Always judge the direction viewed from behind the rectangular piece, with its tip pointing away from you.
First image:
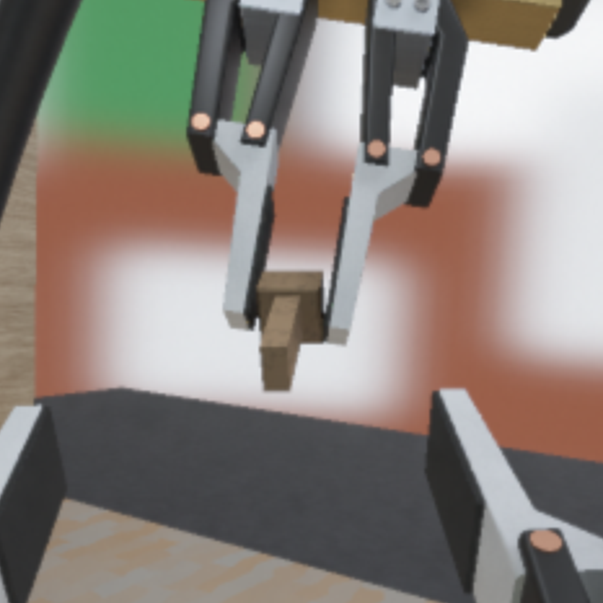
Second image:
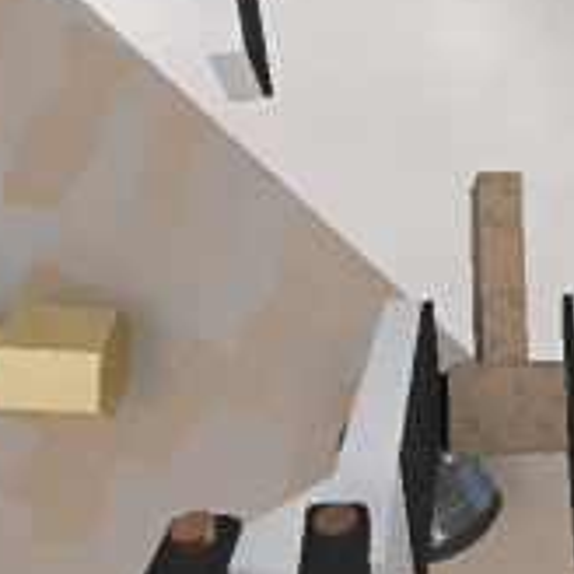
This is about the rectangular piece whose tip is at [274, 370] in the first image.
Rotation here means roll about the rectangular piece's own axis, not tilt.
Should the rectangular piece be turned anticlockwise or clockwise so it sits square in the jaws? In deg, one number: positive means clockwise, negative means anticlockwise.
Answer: -10.2
